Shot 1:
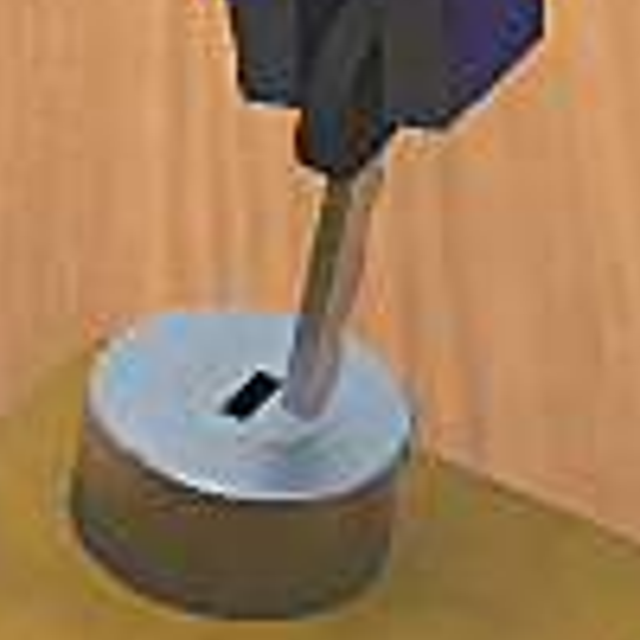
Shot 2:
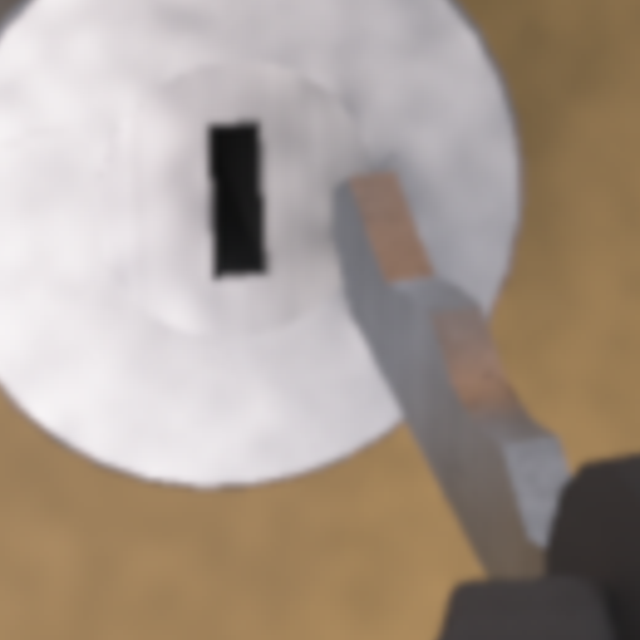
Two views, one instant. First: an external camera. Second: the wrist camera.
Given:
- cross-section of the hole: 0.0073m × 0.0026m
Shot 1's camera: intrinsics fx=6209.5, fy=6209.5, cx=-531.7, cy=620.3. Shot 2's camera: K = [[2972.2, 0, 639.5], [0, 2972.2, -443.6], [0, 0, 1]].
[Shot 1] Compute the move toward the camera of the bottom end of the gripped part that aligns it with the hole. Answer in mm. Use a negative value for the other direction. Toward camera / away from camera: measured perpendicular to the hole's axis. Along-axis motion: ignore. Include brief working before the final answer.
Shot 1: leading end at (307,408), hole at (251,396)
Shot 2: leading end at (355,209), hole at (236,199)
Let g be the gap along the axis, d the offset away from shot 1's camera, and s the offset to the right in shot 1
s ≈ 4.7 mm
In shot 1 it looks -0.2 mm out along the axis: 0.81 g + 0.58 d = -0.2
In shot 2 it looks 2.6 mm out along the axis: 0.25 g - 0.97 d - 0.05 s = 2.6
Solving: g = 1.6 mm, d = -2.5 mm
So: -2.5

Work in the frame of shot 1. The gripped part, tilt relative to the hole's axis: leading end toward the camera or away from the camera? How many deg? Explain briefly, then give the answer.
If it were straight, the gripped part would be seen about 55° from end-on
It's seen about 40° from end-on
Its rear end leans 55 - 40 = 15° toward the camera, so its leading end points away from the camera
So: away, 15°

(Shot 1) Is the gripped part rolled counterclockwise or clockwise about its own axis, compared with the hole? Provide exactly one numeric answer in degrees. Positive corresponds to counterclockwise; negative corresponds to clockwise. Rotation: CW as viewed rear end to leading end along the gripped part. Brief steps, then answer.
Across its leading end, its midline runs from (295,402) to (318,414)
Matched to the hole, that would run from (295,402) to (318,414)
So it's rolled about 0°
So: 0

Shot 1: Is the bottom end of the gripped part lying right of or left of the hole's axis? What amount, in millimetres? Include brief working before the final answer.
Leading end at (307,408), hole at (251,396)
Gap along the axis ≈ 1.6 mm
Pushed straight in, it lands at (304,423)
Its miss has a component of 56.8 px right
Scale that way ≈ 12.06 px/mm
Offset = 56.8 / 12.06 = 4.7 mm
So: right, 4.7 mm
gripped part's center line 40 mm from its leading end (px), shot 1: (376,84)
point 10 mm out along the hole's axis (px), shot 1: (268,299)
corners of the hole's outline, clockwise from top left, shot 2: (205,124), (261,119), (268,274), (212,279)
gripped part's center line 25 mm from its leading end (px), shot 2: (514,491)
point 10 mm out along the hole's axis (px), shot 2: (258,252)
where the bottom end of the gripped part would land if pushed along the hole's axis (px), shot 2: (351,201)
